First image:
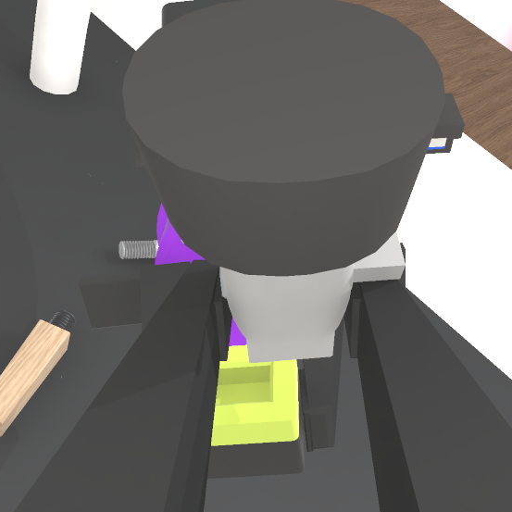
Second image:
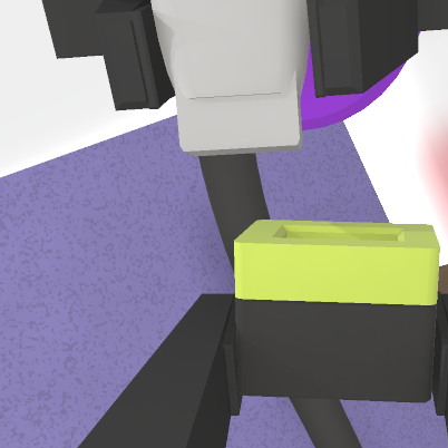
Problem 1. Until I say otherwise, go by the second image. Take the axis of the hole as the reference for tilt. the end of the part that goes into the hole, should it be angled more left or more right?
left
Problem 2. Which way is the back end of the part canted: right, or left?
It's canted left.
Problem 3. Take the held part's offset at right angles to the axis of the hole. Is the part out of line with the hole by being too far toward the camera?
No
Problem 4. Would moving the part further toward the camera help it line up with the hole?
Yes
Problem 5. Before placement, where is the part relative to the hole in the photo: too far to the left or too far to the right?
It's too far to the left.
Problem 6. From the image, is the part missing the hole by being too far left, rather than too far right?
Yes
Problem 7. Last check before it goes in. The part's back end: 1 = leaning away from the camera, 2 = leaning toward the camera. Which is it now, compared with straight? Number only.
1
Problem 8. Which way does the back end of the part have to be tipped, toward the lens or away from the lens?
Toward the lens
